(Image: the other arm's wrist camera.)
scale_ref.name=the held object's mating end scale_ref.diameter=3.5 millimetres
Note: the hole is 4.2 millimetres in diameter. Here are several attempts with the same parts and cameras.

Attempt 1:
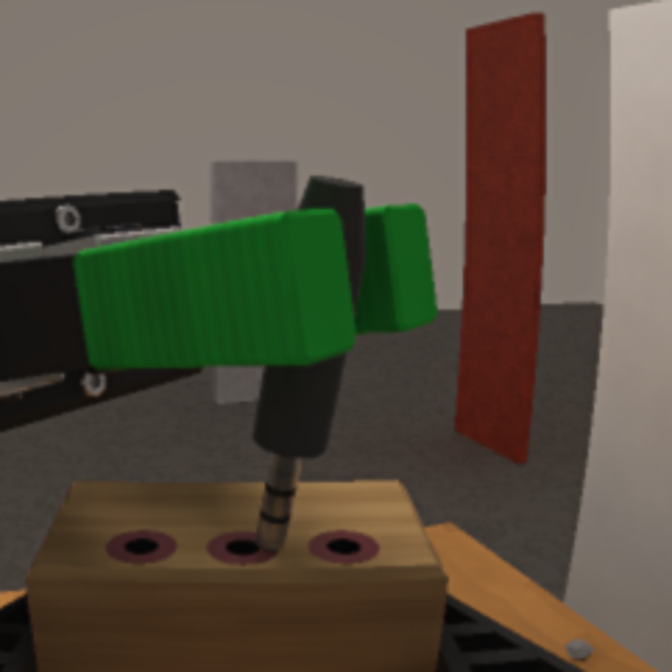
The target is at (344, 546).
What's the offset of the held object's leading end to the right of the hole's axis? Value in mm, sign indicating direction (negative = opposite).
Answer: -8.8

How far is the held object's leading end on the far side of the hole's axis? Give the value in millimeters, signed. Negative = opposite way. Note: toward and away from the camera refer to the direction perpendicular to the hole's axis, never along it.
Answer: -1.1
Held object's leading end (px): (268, 545)
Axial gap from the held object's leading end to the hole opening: 0.4 mm

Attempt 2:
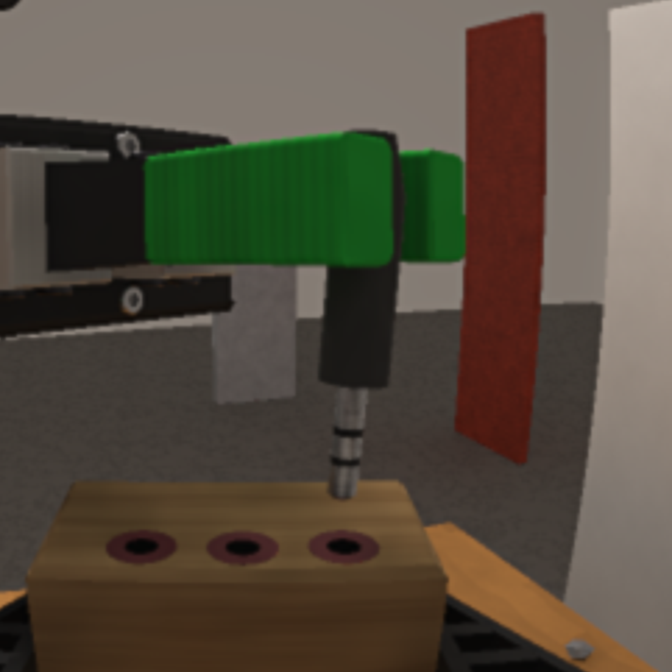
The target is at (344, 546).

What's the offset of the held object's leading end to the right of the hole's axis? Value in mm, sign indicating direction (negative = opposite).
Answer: -0.7

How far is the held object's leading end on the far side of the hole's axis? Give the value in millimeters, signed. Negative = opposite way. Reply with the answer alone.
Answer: 2.9
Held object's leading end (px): (340, 496)
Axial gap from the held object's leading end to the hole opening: 5.2 mm

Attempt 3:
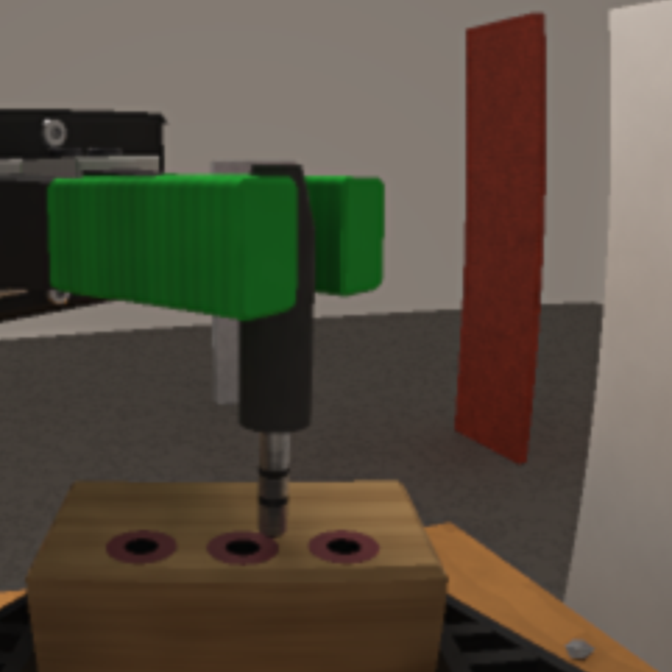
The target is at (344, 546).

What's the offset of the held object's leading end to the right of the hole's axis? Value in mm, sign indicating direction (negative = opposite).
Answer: -8.5

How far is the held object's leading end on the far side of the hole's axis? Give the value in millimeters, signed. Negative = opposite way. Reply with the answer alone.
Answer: 0.6
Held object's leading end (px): (272, 533)
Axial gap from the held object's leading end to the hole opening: 1.2 mm

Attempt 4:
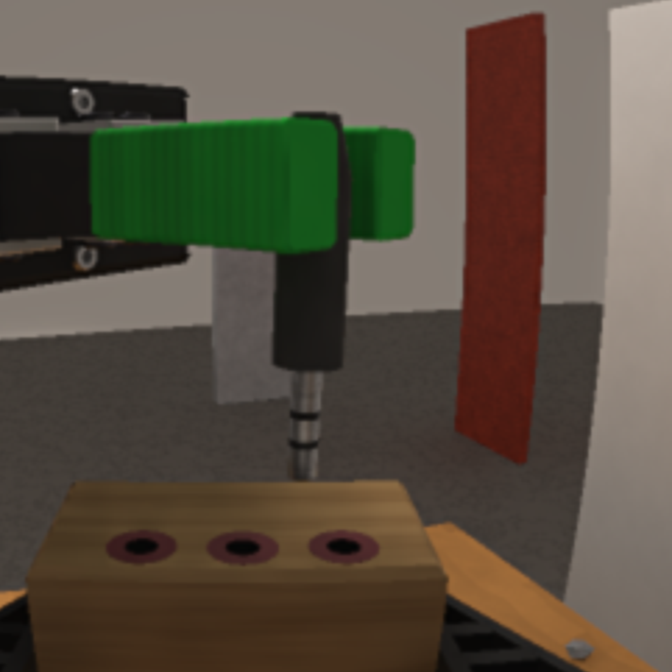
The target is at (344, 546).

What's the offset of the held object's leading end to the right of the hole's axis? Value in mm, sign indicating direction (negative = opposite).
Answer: -5.4

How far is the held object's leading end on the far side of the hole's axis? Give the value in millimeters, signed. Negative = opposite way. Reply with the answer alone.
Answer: 3.8
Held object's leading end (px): (301, 478)
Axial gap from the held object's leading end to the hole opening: 6.9 mm

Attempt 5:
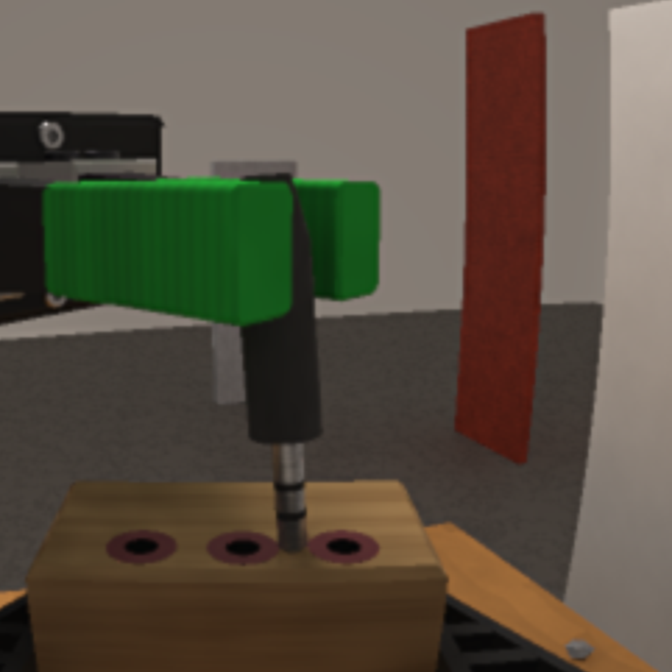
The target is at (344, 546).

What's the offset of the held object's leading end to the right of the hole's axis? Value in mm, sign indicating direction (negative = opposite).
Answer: -5.9

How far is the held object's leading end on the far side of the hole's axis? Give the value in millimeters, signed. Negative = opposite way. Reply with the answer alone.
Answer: -1.5
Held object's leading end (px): (293, 548)
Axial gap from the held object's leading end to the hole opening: 0.3 mm

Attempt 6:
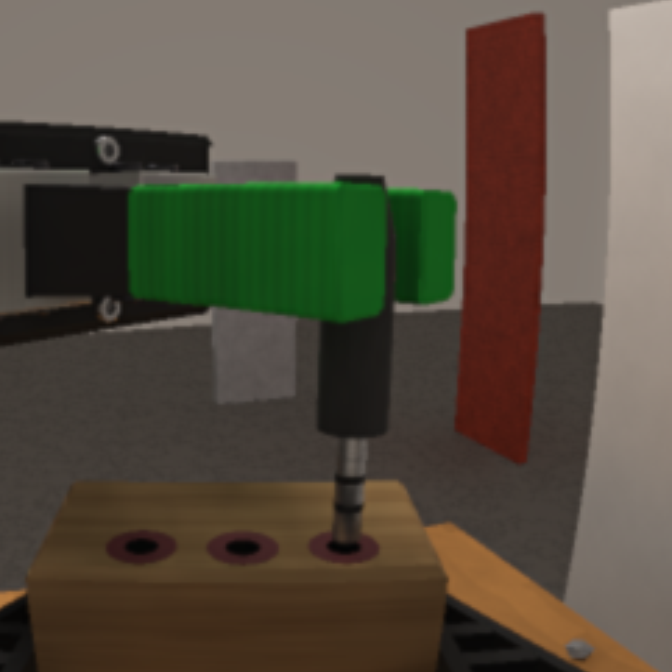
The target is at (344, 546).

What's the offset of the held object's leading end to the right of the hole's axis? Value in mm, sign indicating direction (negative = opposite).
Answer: 0.2

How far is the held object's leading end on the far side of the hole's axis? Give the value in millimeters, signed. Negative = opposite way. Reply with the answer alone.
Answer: 1.2
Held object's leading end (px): (346, 540)
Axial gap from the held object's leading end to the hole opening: 0.2 mm

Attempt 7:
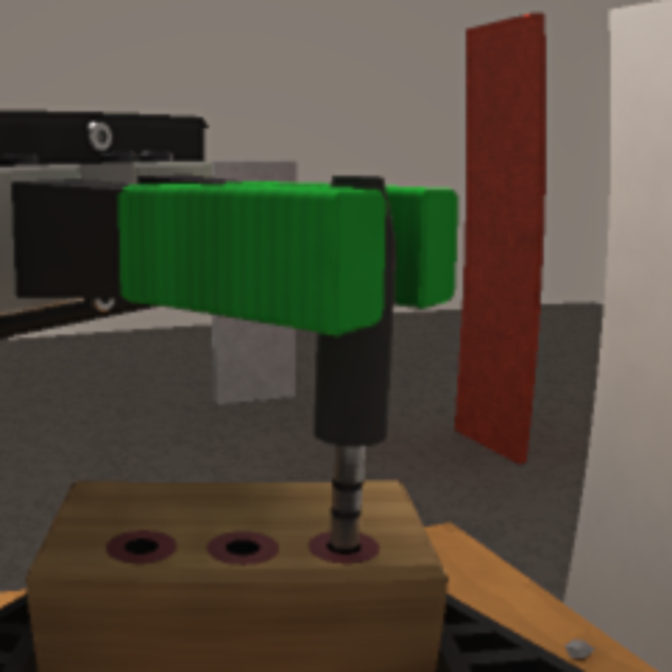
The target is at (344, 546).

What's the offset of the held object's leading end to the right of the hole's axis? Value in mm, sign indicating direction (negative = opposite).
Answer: 0.0

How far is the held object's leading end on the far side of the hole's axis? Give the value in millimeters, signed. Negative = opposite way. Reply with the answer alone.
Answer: 0.0
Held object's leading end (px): (344, 545)
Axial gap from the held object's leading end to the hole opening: 0.2 mm

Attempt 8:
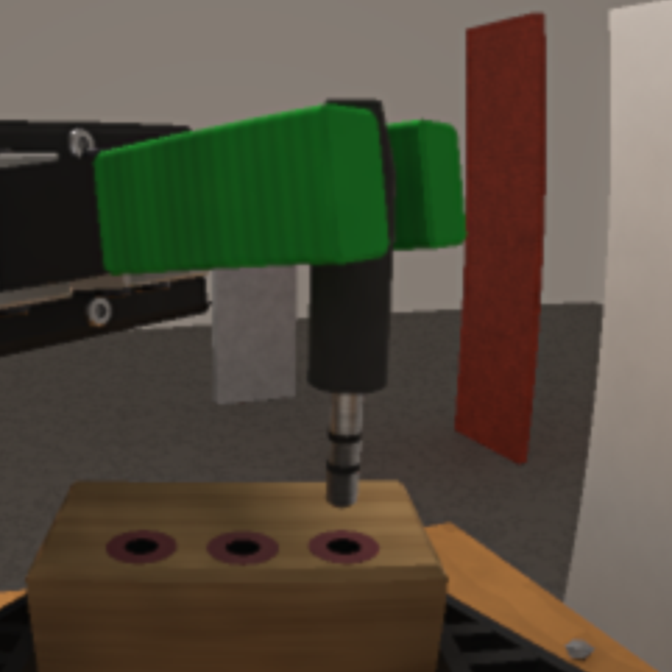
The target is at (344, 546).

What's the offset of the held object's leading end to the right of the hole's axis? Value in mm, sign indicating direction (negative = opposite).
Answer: -0.6

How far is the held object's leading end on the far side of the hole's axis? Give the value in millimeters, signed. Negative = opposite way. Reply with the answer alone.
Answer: -4.4
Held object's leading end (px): (341, 503)
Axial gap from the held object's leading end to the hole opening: 7.7 mm
